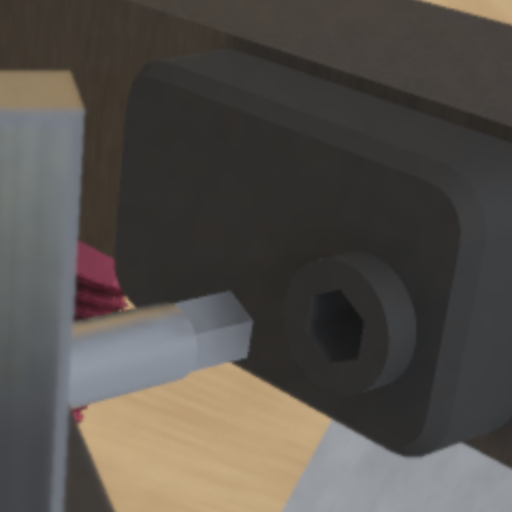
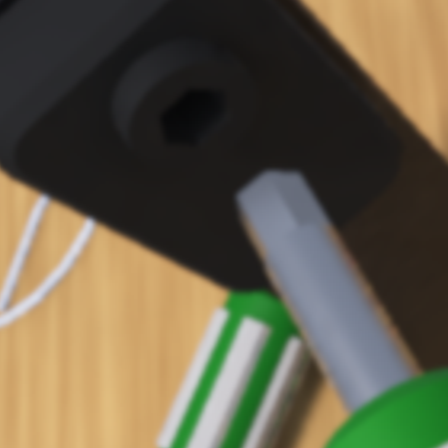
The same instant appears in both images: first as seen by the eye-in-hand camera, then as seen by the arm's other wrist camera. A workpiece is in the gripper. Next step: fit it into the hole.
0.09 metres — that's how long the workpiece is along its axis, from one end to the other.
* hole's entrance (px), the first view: [334, 327]
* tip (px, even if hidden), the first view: [228, 326]
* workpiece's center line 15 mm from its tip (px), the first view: [136, 349]
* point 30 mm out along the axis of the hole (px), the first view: [138, 386]
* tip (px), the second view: [268, 193]
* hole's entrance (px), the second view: [195, 117]
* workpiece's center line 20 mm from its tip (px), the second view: [338, 313]
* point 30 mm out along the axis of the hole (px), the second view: [319, 291]
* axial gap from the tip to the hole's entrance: 10.3 mm
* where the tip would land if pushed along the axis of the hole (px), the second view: [229, 140]
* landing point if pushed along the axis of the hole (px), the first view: [291, 308]

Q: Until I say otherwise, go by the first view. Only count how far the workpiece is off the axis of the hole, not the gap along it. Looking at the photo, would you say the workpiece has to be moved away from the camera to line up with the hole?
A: No

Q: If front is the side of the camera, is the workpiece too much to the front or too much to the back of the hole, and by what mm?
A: Too much to the back, 6.1 mm.

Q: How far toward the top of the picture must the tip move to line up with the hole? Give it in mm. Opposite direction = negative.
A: -3.7

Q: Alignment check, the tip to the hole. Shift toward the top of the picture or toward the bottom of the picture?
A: down

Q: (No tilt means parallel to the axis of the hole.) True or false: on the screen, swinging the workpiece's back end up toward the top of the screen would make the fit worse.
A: True

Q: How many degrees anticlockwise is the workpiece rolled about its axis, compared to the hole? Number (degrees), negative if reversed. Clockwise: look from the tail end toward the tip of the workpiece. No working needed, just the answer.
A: 2

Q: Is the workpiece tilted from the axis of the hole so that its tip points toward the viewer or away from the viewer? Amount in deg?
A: 5° away

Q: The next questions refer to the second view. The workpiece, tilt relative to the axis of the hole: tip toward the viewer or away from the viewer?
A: away
